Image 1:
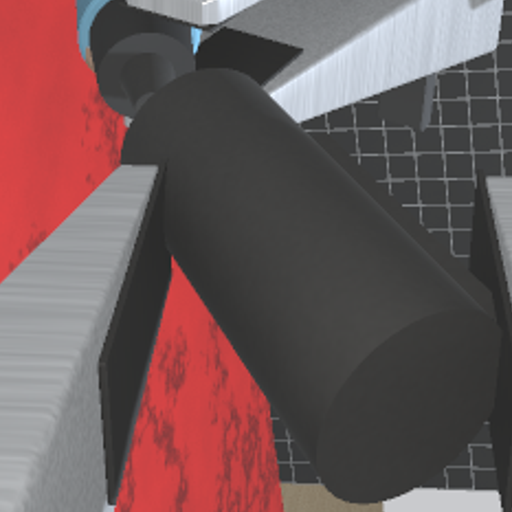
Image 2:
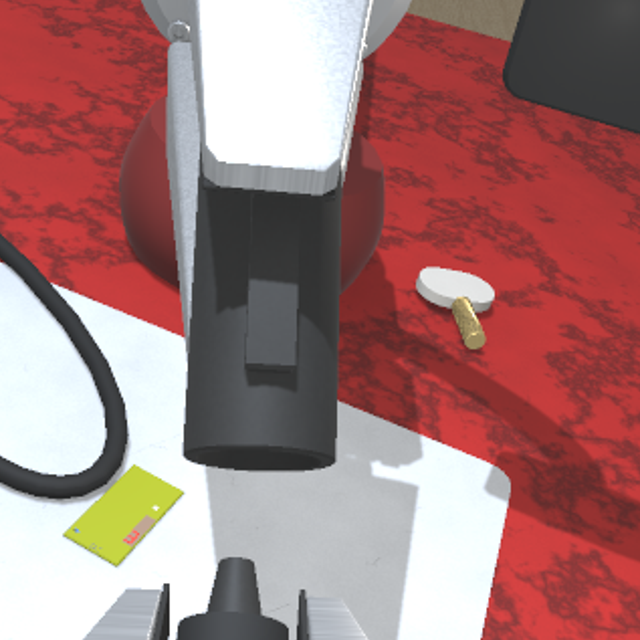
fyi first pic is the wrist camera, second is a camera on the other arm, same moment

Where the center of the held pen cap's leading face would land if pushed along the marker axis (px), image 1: (186, 90)
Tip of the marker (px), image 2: (236, 563)
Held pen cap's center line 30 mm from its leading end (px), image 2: (267, 235)
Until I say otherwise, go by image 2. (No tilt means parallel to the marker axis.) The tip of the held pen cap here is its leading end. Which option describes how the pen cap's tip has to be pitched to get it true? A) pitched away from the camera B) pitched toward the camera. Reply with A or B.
B
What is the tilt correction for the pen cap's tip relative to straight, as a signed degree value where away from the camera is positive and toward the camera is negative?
-17°
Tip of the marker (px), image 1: (152, 107)
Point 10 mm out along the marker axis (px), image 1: (159, 150)
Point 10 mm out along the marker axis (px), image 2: (240, 488)
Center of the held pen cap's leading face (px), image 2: (259, 460)
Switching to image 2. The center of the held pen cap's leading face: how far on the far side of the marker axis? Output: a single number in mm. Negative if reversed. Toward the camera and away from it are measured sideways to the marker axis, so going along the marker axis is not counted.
-4.2
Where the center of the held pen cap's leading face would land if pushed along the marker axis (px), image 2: (255, 552)
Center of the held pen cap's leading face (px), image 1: (197, 140)
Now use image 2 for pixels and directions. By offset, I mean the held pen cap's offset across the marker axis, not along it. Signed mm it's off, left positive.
-2.2 mm
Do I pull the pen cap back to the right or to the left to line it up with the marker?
left
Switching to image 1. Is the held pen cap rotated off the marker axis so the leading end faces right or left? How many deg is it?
Left, 16 deg
